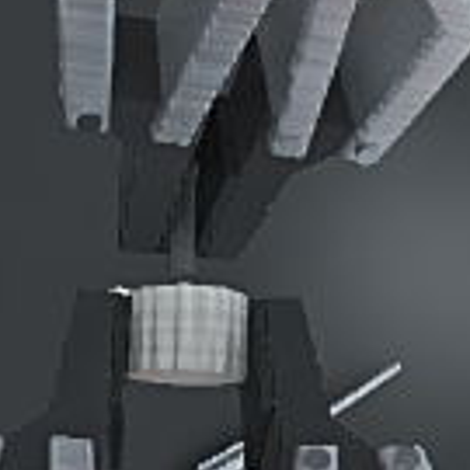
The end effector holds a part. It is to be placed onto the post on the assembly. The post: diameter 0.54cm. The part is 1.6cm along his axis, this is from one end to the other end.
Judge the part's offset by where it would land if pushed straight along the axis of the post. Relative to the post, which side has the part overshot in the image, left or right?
Right
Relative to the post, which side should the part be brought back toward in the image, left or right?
Left
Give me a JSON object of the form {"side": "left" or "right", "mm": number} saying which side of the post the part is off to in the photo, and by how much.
{"side": "right", "mm": 1.3}
